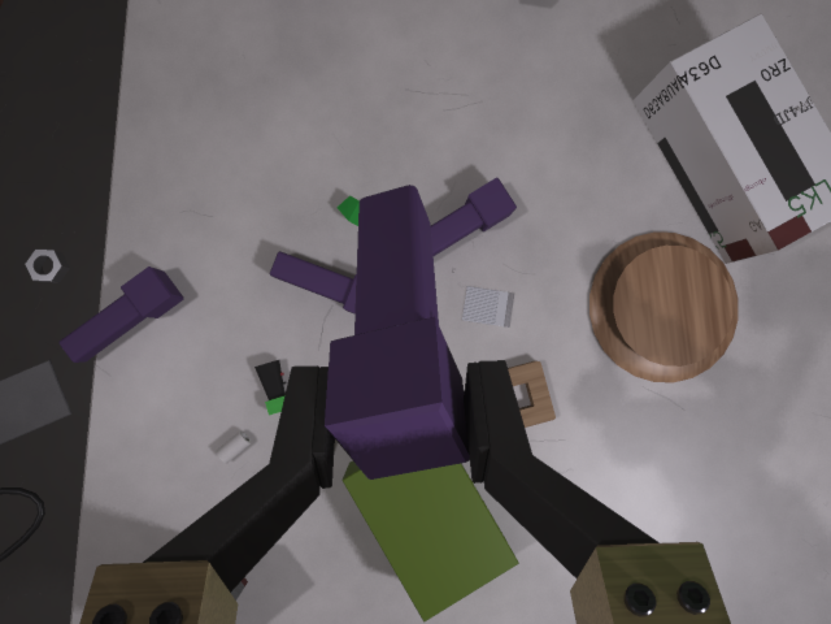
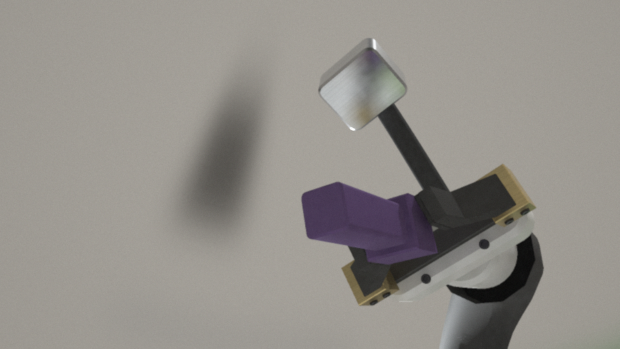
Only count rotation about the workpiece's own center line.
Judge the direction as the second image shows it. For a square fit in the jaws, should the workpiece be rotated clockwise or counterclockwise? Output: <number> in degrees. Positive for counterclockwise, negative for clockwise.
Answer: +17.5

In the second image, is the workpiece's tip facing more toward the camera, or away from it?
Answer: toward

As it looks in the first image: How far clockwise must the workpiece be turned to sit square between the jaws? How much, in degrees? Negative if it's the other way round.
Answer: +17.5

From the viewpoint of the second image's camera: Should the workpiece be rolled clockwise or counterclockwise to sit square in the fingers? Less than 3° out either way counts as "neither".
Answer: counterclockwise
